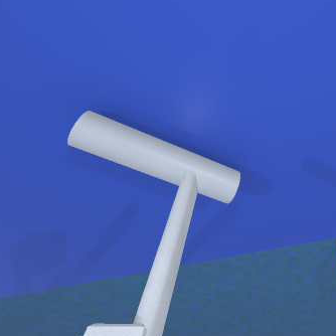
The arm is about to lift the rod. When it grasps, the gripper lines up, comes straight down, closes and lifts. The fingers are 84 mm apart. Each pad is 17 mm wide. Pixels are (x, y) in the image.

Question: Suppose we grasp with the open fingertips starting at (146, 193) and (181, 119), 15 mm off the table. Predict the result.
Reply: It's held firmly, and lifts cleanly.
